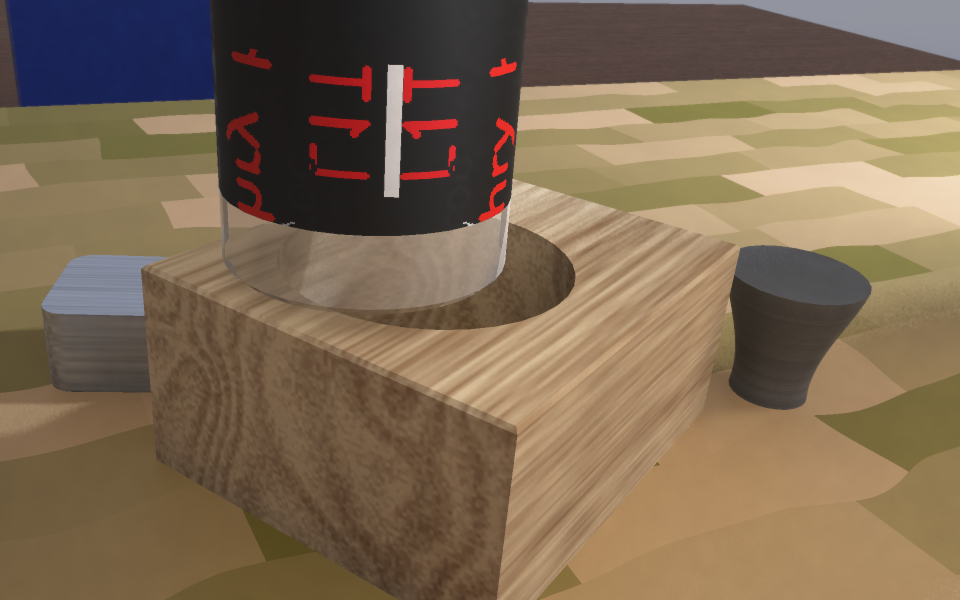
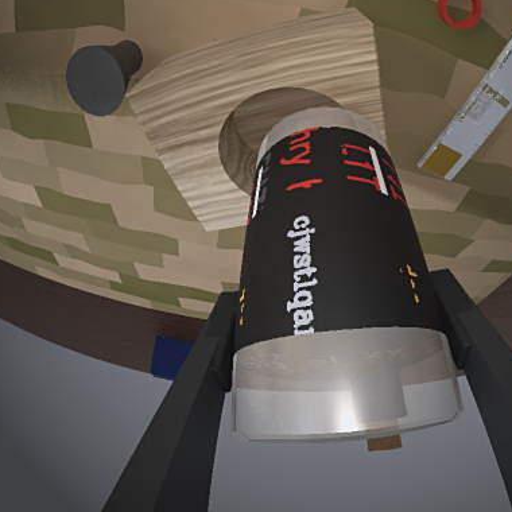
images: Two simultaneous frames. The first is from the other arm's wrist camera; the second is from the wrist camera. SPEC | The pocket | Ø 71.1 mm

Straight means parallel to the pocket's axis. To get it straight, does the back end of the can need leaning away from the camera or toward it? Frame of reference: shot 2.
Toward the camera

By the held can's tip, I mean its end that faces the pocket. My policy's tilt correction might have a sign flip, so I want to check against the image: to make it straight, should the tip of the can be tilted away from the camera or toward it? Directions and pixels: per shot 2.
The tip should be tilted away from the camera.

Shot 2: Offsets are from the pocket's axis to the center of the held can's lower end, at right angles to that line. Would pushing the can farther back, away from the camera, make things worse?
Yes

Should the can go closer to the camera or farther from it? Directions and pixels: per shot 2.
Closer

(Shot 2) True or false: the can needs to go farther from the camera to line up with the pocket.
False

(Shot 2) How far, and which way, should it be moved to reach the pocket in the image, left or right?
16.4 mm left
